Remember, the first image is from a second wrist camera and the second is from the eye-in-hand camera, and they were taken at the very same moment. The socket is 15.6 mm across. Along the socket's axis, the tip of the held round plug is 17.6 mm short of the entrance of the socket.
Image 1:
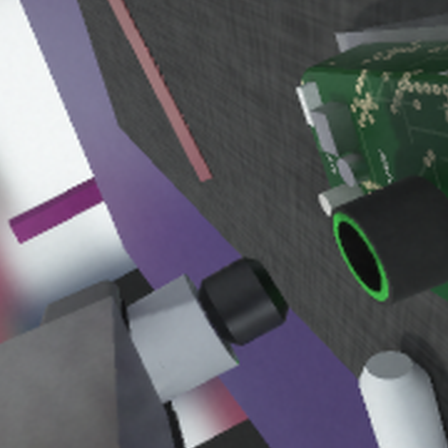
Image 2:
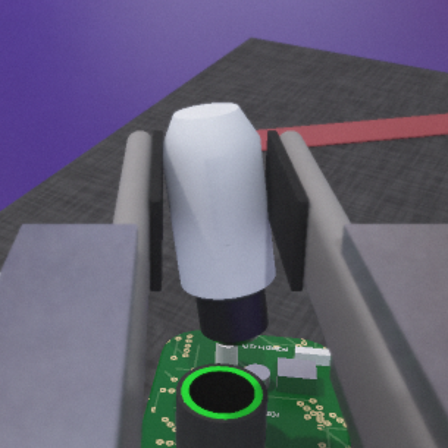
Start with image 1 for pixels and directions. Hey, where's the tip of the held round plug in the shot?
[273, 283]
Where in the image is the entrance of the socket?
[359, 256]
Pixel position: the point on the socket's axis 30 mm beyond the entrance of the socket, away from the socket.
[217, 315]
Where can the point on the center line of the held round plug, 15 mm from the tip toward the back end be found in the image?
[207, 320]
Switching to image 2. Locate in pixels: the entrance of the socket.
[221, 391]
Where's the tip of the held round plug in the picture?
[235, 333]
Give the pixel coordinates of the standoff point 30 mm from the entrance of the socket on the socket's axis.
[225, 279]
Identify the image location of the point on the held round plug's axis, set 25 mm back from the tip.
[221, 230]
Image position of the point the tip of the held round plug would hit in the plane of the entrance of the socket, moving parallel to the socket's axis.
[233, 398]
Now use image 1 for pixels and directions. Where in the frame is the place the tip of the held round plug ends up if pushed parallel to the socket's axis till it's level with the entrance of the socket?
[360, 247]
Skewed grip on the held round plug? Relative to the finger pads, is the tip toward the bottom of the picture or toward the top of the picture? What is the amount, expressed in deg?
8° up
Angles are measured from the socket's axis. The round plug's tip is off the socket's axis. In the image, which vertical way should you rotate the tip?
Down
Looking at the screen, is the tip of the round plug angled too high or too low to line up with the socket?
Too high
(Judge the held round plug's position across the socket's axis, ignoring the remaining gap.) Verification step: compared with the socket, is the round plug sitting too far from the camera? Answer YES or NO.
NO
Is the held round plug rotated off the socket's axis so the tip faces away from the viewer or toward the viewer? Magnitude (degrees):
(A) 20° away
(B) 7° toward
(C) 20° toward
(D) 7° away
B
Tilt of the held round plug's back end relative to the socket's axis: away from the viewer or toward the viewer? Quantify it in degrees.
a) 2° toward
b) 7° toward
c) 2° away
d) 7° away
d
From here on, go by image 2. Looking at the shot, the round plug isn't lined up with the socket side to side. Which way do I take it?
Left
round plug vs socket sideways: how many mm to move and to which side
2.7 mm, left
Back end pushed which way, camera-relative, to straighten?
Toward the camera.
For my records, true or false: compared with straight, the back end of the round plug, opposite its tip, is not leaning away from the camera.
False
